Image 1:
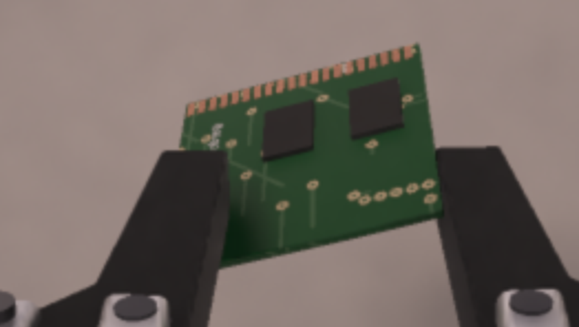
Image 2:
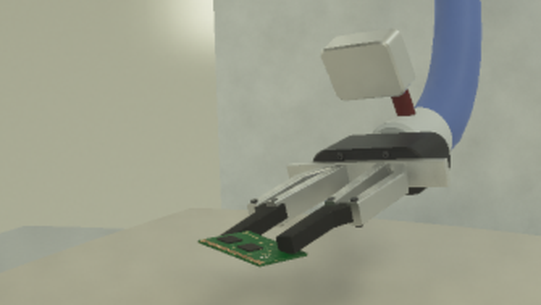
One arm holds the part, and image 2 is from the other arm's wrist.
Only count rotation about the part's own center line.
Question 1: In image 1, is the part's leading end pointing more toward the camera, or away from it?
Away

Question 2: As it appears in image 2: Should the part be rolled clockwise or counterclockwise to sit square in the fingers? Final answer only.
Counterclockwise
